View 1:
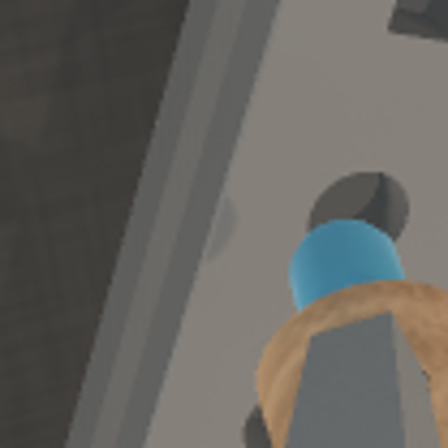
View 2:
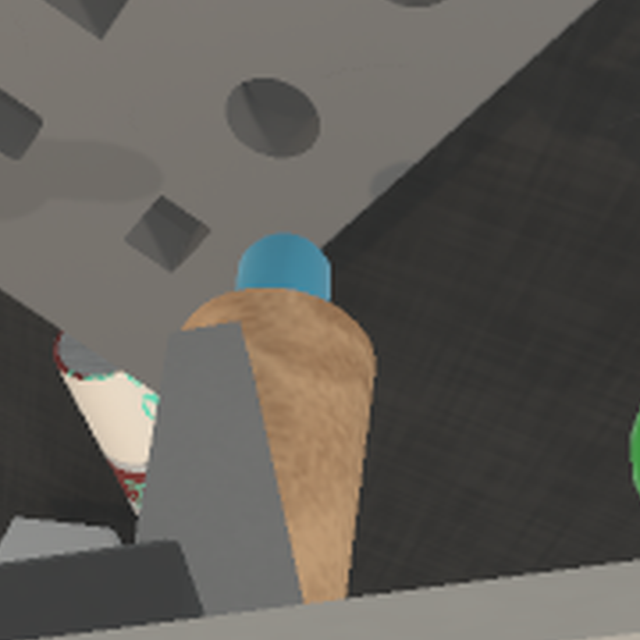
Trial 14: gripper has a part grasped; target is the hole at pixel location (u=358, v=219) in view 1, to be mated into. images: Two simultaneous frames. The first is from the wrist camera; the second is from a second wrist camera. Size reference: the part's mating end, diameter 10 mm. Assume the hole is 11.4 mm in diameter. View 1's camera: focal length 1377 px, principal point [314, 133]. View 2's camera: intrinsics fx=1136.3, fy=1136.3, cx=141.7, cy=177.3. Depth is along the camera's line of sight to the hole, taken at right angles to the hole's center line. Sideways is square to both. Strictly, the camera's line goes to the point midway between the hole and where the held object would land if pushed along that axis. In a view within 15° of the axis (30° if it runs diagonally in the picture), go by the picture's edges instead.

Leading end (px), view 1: [340, 255]
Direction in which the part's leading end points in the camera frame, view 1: [-0.17, -0.57, 0.81]
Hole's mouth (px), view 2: [272, 118]
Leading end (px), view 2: [285, 262]
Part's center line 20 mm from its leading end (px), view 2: [270, 399]
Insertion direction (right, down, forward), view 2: [0.36, -0.62, 0.70]
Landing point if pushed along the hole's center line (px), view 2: [318, 181]
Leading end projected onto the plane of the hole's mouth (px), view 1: [288, 179]
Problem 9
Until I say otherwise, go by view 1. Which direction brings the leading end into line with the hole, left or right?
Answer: Right
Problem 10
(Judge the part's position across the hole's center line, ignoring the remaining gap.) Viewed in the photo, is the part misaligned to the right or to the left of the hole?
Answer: Left
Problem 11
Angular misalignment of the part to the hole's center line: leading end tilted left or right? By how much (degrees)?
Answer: Right, 12°
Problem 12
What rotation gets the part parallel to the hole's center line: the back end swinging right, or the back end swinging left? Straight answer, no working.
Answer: Right
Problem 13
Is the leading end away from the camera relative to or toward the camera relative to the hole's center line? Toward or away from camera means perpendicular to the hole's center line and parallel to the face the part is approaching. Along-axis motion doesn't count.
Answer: Toward
